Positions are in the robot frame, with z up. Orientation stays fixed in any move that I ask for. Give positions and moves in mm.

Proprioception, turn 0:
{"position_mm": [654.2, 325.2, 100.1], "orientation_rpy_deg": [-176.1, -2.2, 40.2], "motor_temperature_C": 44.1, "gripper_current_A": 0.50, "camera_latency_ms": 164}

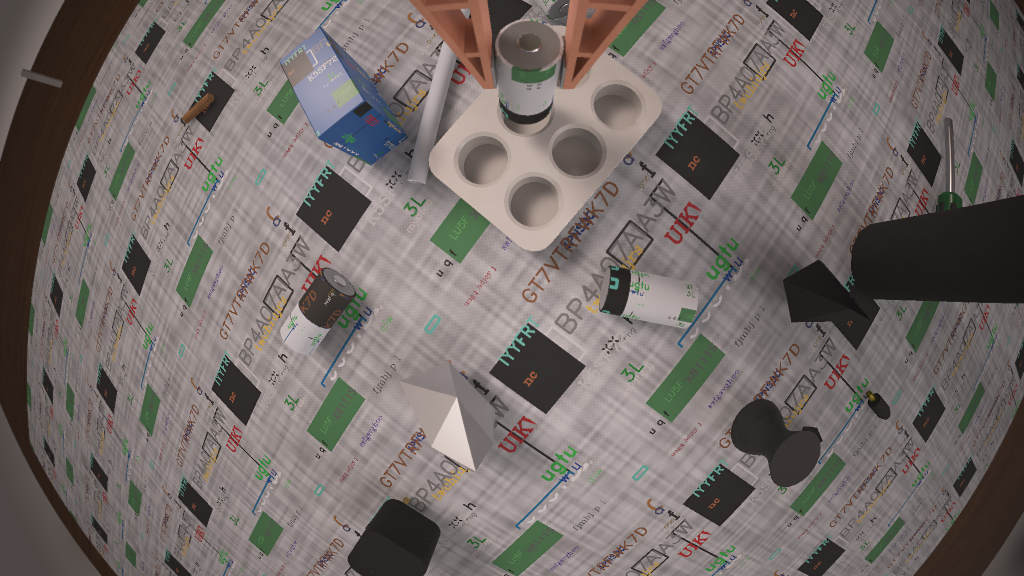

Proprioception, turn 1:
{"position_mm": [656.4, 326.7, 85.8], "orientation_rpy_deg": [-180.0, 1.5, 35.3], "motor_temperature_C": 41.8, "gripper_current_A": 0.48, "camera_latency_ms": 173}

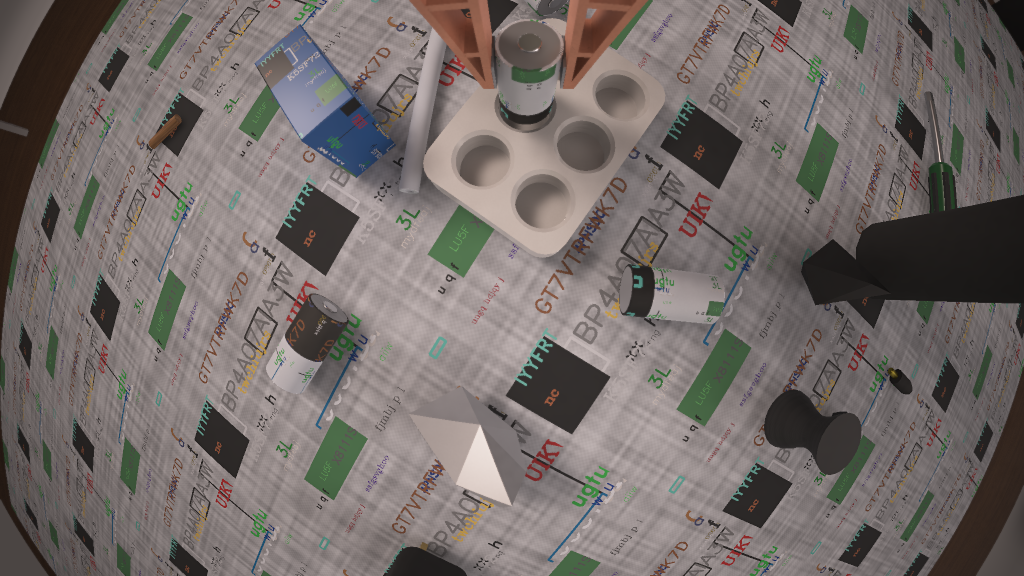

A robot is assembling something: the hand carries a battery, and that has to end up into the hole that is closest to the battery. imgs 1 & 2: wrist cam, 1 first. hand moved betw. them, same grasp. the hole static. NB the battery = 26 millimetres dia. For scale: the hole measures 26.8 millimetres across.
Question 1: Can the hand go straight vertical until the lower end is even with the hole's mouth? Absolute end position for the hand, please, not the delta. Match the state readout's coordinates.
[656.4, 326.7, 81.0]
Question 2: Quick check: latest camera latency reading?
173 ms
